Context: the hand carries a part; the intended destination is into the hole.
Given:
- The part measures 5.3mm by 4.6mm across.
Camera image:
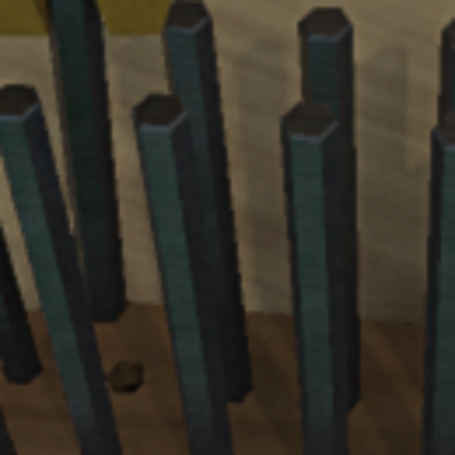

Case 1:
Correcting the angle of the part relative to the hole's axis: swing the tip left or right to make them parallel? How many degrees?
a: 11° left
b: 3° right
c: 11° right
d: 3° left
b
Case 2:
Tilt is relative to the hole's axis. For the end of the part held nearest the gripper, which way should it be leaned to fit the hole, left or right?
left
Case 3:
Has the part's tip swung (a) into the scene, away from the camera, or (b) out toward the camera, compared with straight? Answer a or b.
a
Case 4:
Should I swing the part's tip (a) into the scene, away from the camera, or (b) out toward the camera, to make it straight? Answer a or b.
b
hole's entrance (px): (126, 377)
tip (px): (105, 308)
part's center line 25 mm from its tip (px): (91, 180)
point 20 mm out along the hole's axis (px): (105, 279)
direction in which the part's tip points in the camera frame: [-0.04, 0.64, 0.77]
